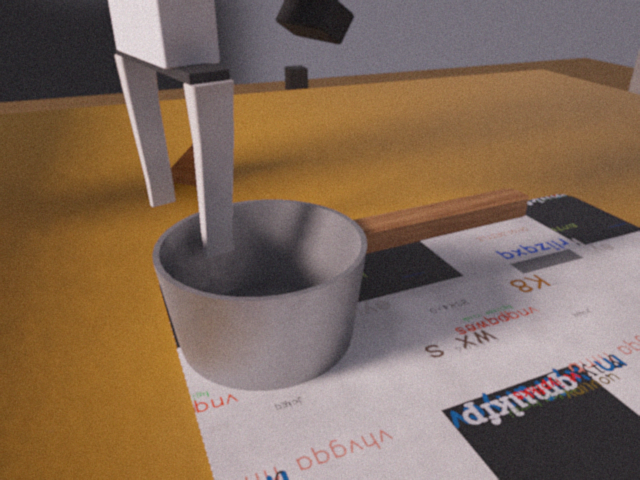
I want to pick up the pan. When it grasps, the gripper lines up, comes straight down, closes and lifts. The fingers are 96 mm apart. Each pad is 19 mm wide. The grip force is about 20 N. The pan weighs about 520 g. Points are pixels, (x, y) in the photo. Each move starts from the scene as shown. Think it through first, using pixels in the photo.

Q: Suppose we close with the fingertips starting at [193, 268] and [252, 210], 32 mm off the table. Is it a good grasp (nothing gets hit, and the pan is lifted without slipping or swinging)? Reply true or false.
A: Way in: a finger hits the pan at [180, 222].
Answer: false

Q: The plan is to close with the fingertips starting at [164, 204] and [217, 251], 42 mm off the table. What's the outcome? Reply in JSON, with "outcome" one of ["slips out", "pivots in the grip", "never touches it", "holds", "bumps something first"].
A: Way in: clear.
The fingers overlap it by 24 mm from their tips.
Width at the pads: 6 mm
Once gripped, the pads press on it about 5° from head-on.
Weight: about 520 g
Center of mass: [279, 292], 63 mm horizontally from the middle of where it's gripped
The pads can hold that.
Answer: {"outcome": "holds"}
